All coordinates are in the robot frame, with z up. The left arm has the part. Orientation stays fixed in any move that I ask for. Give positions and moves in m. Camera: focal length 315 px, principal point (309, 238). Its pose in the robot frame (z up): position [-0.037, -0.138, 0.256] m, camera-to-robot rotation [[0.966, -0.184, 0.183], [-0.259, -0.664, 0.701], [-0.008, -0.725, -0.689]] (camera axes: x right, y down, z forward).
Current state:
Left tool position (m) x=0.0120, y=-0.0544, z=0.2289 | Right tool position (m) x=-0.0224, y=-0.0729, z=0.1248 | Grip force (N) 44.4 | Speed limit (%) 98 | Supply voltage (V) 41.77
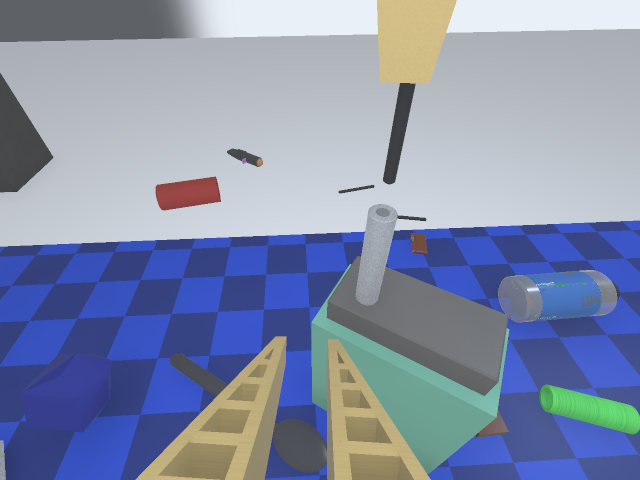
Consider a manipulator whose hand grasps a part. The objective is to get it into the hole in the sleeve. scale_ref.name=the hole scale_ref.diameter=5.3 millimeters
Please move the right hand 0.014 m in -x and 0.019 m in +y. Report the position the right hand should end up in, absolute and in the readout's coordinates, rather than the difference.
x=-0.0364, y=-0.0539, z=0.1248
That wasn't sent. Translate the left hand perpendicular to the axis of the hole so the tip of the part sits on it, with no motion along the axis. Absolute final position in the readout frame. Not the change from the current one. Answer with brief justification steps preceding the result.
Now at x=0.0120, y=-0.0544, z=0.2289
Move by x=-0.0001, y=-0.0002, z=0.0000
x: 0.0120 - 0.0001 = 0.0119
y: -0.0544 - 0.0002 = -0.0546
z: 0.2289 + 0.0000 = 0.2289
Answer: x=0.0119, y=-0.0546, z=0.2289
